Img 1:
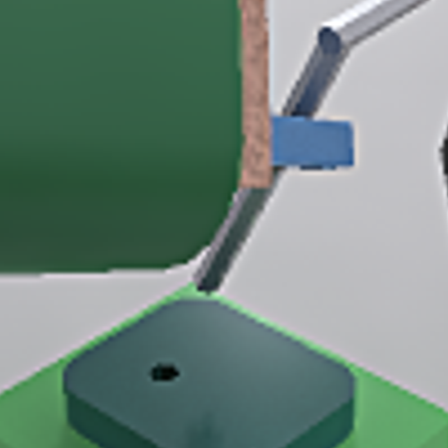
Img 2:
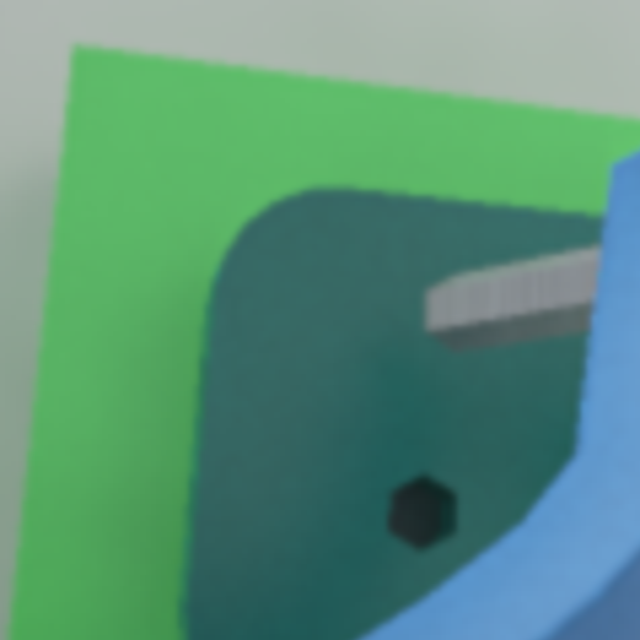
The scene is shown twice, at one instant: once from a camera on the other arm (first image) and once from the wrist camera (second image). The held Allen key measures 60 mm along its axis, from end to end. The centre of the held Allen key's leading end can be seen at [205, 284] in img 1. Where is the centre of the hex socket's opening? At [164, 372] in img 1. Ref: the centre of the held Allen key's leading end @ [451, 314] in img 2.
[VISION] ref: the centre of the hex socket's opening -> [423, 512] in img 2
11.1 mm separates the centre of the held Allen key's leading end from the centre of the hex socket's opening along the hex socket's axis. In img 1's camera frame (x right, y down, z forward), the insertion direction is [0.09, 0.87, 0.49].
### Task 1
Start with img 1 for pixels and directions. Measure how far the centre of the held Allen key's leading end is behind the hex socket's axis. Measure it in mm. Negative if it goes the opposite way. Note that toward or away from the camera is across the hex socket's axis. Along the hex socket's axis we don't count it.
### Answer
8.5

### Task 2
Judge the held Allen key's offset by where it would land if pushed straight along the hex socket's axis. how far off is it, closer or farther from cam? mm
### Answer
farther, 8.5 mm

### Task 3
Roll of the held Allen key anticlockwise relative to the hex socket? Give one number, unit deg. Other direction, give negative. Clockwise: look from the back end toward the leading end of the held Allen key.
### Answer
3

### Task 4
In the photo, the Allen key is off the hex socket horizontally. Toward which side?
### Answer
The right side

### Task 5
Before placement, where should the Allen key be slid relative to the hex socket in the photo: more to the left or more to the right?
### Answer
It should be slid more to the left.

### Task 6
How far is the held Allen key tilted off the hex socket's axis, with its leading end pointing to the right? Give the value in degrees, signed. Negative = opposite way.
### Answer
-19

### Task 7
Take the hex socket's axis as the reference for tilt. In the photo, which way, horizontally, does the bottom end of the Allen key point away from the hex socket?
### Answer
Left

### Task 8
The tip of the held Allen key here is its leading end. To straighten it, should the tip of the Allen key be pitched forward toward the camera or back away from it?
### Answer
The tip should be pitched forward toward the camera.

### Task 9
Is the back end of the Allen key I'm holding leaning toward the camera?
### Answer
Yes.
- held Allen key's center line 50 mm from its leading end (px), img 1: [319, 74]
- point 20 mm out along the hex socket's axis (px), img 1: [160, 267]
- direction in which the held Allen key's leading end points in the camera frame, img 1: [-0.22, 0.63, 0.75]
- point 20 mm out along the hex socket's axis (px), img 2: [493, 488]
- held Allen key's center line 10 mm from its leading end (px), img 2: [563, 294]
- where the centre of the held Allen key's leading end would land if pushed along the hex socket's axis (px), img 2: [416, 342]
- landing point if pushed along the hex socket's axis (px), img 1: [206, 340]
